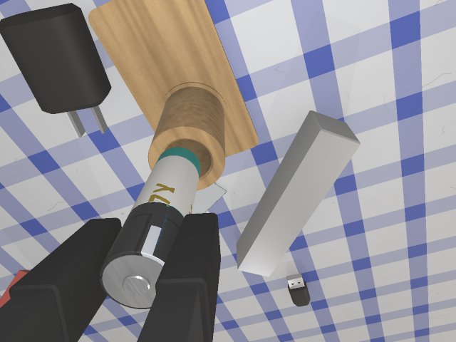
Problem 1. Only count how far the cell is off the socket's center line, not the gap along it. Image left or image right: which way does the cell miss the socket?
Image left

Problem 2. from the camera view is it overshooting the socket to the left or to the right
to the left

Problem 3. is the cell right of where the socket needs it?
no

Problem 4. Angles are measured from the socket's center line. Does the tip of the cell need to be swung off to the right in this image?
No.

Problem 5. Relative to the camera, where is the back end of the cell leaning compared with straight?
Toward the camera
